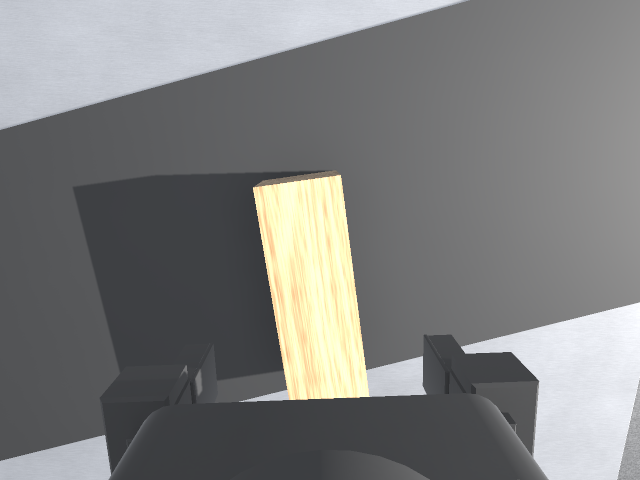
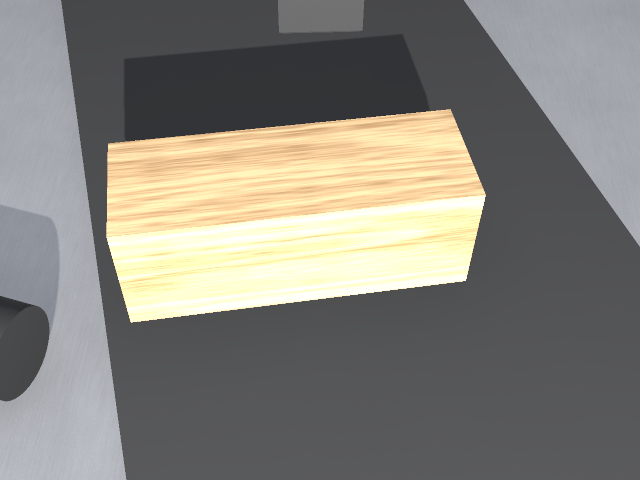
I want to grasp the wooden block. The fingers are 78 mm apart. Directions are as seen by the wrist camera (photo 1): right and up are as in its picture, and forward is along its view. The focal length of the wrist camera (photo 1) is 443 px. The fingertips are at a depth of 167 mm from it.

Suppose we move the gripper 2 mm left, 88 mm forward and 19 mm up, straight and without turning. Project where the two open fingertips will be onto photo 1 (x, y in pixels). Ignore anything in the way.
(249, 291) and (384, 286)

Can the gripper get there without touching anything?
Yes

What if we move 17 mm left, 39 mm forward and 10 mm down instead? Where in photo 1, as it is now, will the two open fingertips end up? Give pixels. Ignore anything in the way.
(198, 365) and (366, 359)

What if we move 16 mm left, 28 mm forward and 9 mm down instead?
(194, 370) and (371, 363)

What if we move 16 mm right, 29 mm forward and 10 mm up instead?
(266, 325) and (442, 319)

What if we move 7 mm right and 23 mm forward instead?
(245, 352) and (427, 345)
